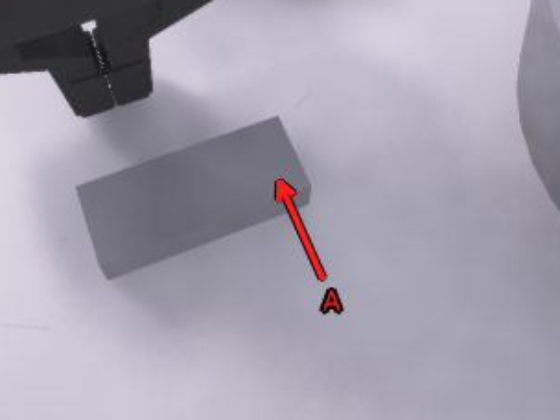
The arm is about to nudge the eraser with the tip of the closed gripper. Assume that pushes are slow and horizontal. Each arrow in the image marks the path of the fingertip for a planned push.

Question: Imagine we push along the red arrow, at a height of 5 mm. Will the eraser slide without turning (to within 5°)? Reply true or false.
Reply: false
